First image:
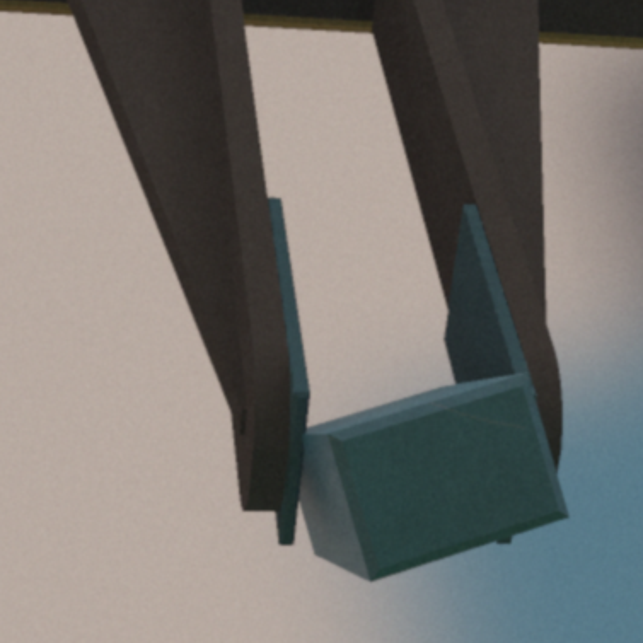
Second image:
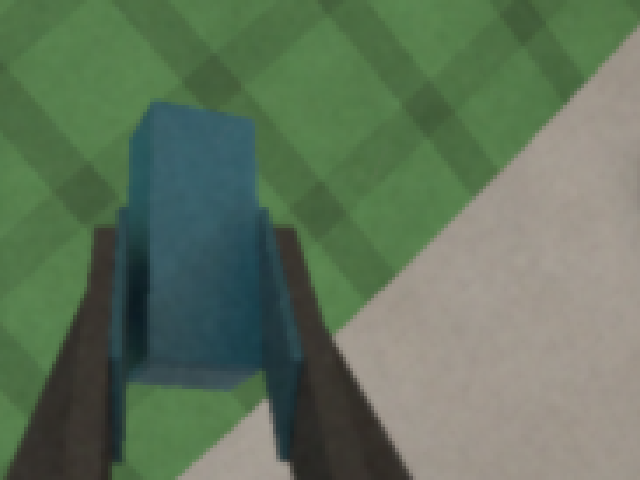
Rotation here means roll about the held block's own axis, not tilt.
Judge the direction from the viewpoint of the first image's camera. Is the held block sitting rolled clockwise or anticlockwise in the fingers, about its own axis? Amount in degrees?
anticlockwise, 17°
